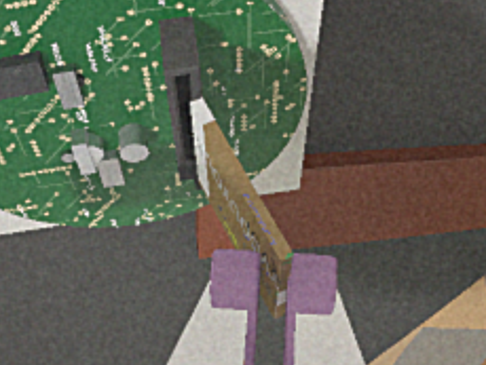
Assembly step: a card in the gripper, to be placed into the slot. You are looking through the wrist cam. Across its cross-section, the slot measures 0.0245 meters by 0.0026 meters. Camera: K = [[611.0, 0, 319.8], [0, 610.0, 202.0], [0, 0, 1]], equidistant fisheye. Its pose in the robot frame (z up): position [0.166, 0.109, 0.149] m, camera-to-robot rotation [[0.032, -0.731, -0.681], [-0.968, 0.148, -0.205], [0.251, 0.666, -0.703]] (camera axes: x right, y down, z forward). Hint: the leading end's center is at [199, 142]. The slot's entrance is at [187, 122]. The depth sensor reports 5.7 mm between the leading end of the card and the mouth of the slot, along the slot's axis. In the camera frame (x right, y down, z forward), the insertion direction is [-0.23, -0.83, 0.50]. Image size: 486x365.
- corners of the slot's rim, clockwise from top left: [175, 78], [190, 76], [199, 160], [186, 162]
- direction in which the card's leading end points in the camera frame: [-0.49, -0.77, 0.40]
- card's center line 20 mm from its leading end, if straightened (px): [215, 239]
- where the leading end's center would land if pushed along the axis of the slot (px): [196, 119]
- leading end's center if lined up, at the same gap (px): [191, 146]
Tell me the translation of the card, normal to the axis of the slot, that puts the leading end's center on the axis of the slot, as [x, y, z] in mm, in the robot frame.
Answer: [-0.8, 1.6, -0.2]
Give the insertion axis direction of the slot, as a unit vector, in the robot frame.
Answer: [0.26, 0.00, -0.97]
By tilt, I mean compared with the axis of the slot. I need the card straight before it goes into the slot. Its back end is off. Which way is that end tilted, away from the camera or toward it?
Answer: Away from the camera.
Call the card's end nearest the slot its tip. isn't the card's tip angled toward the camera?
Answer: yes
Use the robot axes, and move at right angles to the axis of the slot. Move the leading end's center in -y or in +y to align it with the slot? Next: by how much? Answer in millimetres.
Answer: 2 mm +y
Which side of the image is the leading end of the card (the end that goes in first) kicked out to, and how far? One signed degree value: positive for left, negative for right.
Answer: 16.3°
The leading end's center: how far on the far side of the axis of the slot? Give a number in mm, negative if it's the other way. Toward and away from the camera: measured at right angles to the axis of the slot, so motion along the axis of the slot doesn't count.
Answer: -1
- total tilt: 16.4 deg
